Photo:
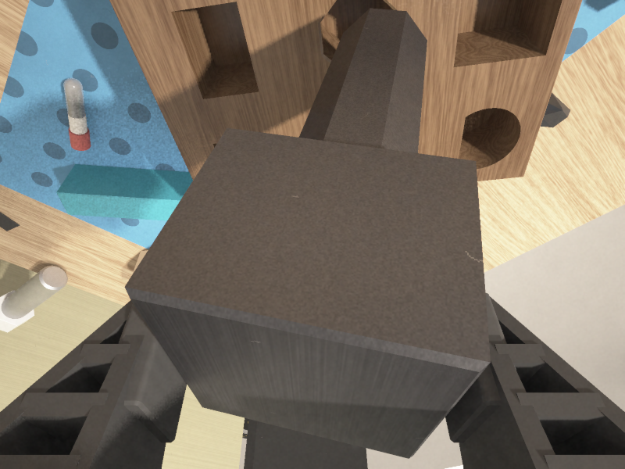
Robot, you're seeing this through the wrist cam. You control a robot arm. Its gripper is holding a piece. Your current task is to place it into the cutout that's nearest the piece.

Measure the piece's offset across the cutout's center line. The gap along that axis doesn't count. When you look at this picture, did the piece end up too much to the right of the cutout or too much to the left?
right
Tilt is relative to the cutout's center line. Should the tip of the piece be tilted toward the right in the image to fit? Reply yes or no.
no
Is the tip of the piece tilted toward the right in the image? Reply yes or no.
yes
